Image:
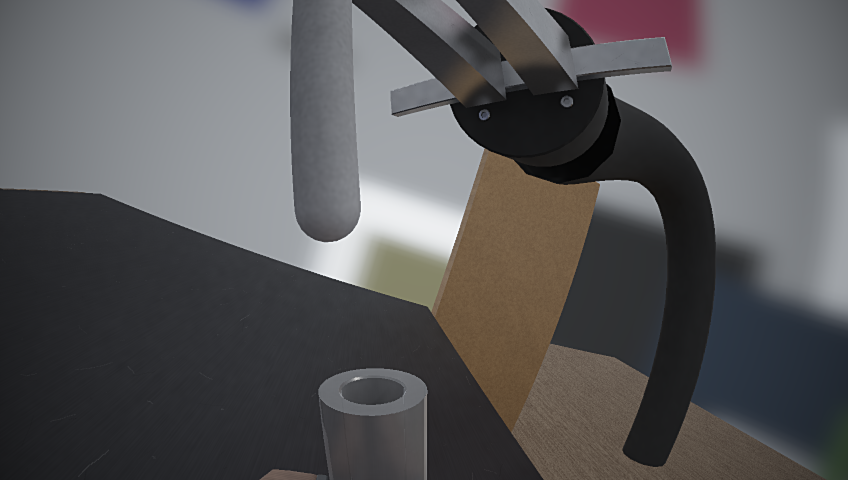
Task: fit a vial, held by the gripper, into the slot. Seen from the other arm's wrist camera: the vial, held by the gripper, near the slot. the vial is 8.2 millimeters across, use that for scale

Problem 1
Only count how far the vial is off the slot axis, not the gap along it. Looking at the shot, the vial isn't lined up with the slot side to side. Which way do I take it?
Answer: Right
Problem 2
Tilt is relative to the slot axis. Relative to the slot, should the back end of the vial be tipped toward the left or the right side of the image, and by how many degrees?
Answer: Toward the right side, 5 degrees
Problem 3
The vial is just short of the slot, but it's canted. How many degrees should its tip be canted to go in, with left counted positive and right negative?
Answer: +5°
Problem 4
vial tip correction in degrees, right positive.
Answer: -5
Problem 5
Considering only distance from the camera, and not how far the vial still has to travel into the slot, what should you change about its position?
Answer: Move it farther from the camera
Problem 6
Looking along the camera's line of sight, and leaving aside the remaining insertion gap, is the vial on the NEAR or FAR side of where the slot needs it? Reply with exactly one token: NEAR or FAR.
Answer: NEAR
